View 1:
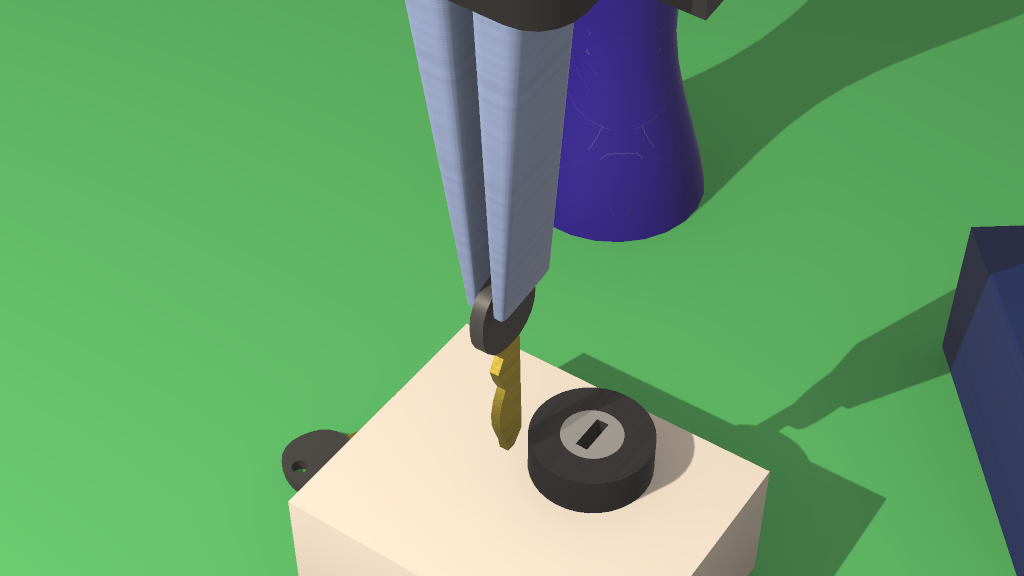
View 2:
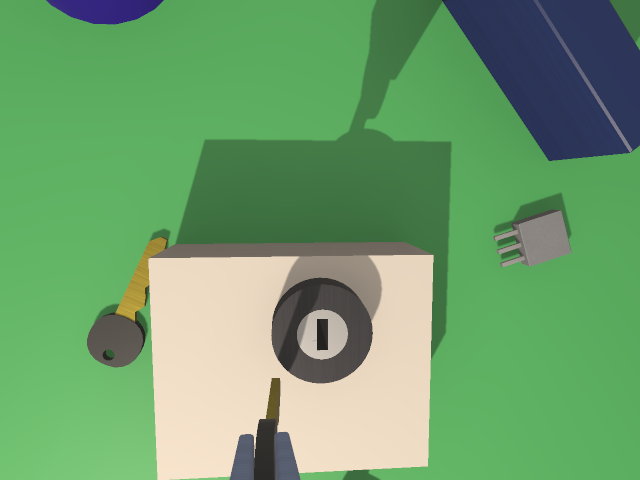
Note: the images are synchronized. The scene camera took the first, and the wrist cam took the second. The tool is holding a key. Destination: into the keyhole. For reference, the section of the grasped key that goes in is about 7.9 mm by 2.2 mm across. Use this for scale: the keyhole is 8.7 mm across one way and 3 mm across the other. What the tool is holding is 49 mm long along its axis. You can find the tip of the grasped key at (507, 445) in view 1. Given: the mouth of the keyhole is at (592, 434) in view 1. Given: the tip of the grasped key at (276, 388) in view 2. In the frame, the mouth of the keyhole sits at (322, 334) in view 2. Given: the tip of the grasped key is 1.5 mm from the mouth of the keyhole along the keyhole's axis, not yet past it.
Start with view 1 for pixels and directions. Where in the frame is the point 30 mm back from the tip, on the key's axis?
(504, 343)

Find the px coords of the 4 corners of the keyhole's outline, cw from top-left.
(597, 419), (608, 424), (587, 449), (575, 443)

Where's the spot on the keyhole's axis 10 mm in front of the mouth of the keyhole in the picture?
(593, 402)

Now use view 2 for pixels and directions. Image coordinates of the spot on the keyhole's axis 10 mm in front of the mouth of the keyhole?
(325, 346)

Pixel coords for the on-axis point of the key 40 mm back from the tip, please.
(266, 472)

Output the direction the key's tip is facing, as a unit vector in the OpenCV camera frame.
[-0.06, -0.10, 0.99]

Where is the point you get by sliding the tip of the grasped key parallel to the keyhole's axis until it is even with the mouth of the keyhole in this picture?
(276, 385)

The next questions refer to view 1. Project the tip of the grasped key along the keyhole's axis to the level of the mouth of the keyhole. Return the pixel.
(507, 449)

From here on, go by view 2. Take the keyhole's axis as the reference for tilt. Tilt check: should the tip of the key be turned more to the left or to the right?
left

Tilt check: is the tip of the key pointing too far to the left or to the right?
right

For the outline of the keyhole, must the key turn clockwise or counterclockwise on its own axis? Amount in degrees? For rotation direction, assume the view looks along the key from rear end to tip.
0°

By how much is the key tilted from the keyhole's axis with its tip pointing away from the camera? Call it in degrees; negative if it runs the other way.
1

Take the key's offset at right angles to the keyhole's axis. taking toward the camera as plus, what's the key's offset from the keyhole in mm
-12.9 mm

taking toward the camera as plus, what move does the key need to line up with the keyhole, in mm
+12.9 mm

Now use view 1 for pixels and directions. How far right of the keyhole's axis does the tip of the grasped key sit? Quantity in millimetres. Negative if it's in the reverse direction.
-18.2

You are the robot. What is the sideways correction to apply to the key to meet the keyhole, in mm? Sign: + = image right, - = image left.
+18.2 mm

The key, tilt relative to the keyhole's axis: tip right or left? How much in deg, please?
Right, 1°

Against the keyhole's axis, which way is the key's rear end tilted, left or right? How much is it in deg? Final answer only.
Left, 1°

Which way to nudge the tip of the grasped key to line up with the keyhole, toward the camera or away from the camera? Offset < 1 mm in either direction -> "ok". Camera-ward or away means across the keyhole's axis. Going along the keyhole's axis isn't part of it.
Away

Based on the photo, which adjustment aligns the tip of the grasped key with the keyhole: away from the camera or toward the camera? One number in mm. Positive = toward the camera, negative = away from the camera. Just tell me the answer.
-5.1
